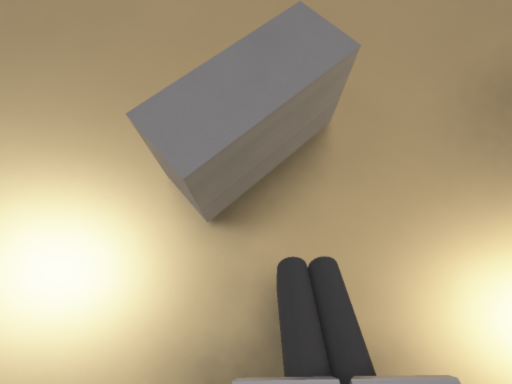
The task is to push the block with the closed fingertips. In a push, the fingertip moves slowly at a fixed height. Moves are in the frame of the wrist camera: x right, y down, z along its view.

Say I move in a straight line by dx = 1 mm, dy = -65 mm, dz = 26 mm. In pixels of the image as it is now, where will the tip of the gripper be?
(297, 93)

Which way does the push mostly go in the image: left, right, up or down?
up

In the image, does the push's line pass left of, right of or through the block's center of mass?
Right of it

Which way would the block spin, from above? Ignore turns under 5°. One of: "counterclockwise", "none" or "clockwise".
counterclockwise

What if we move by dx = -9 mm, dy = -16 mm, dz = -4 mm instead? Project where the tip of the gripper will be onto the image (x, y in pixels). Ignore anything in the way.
(278, 224)

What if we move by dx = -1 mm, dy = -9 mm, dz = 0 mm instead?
(300, 244)

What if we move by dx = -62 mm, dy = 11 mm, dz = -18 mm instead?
(75, 334)

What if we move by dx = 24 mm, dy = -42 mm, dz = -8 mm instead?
(393, 134)

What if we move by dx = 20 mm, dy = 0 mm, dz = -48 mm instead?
(487, 359)
